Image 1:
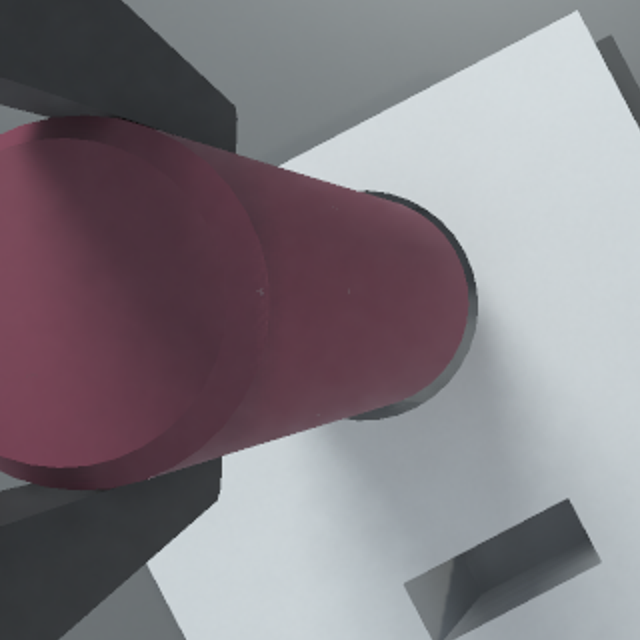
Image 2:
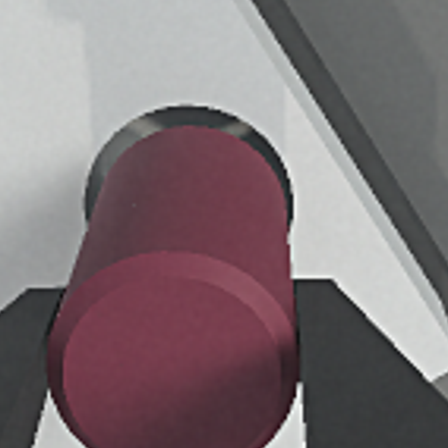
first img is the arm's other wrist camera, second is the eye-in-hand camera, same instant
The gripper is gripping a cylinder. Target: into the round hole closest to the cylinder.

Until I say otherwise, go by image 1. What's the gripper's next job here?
It's lined up and straight, so push it straight in.
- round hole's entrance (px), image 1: (363, 305)
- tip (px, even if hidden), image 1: (369, 302)
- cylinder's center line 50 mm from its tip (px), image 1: (111, 302)
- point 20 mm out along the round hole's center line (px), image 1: (290, 306)
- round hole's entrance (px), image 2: (188, 207)
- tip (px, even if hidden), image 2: (192, 213)
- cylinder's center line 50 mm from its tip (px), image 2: (174, 357)
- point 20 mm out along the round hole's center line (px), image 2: (182, 254)
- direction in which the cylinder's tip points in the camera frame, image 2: [0.01, -0.35, 0.94]
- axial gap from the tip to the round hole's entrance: 0.1 mm
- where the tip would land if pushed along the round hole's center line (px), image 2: (192, 212)
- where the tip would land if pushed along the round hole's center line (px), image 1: (369, 302)
